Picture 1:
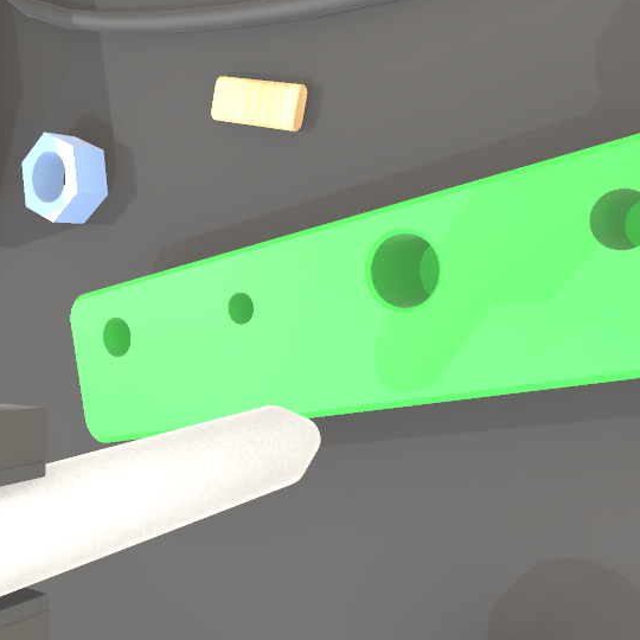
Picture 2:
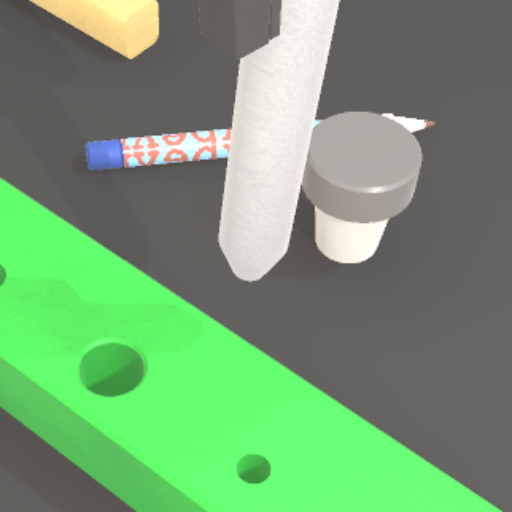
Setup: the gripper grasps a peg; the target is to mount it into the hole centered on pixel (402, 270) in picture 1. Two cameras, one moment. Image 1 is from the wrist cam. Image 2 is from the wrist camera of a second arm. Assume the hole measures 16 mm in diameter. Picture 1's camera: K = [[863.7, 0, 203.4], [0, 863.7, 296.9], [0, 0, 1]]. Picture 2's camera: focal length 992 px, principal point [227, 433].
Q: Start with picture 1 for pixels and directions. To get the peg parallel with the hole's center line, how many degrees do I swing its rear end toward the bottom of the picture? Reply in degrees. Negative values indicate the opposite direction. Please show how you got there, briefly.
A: Leading end at [304, 436]
50 mm back along its center line: [121, 495]
If it were straight, that would be at [130, 484]
The difference has a component of 10.6 px toward the bottom of the picture
At about 6.39 px/mm, that's 10.6 / 6.39 = 1.7 mm
Its rear end leans asin(1.7 / 50) = 2° that way, so its leading end points toward the top of the picture
Final answer: -2
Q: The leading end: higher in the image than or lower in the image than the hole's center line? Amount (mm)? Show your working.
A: Leading end at [304, 436], hole at [402, 270]
Gap along the axis ≈ 21.9 mm
Pushed straight in, it lands at [359, 421]
Its miss has a component of 142.4 px toward the bottom of the picture
Scale that way ≈ 4.62 px/mm
Offset = 142.4 / 4.62 = 30.8 mm
Final answer: 30.8 mm lower
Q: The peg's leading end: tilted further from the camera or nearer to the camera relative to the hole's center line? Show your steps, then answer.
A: If it were straight, the peg would be seen about 35° from end-on
It's seen about 38° from end-on
Its rear end leans 38 - 35 = 3° further from the camera, so its leading end points nearer to the camera
Final answer: Nearer
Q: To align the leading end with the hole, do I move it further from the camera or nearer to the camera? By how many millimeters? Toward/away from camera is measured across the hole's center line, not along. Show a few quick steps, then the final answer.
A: Picture 1: leading end at [304, 436], hole at [402, 270]
Picture 2: leading end at [248, 268], hole at [111, 366]
Let g be the gap along the axis, d the offset away from picture 1's camera, and s the offset downward in picture 1
s ≈ 30.8 mm
In picture 1 it looks 19.4 mm out along the axis: 0.45 g + 0.88 d - 0.16 s = 19.4
In picture 2 it looks 19.4 mm out along the axis: 0.6 g - 0.6 d + 0.53 s = 19.4
Solving: g = 21.7 mm, d = 16.6 mm
Final answer: 16.6 mm nearer
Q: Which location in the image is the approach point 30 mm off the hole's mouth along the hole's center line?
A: [327, 271]
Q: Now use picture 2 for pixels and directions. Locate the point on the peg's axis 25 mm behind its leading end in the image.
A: [262, 188]
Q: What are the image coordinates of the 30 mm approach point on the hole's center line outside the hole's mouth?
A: [102, 284]
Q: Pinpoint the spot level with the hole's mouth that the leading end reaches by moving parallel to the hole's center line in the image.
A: [244, 327]
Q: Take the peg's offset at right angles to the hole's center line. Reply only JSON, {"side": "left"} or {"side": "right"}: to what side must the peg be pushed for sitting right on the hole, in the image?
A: {"side": "left"}
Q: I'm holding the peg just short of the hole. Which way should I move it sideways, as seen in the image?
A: Left.
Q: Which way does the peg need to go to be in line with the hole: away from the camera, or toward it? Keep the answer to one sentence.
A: It needs to go toward the camera.
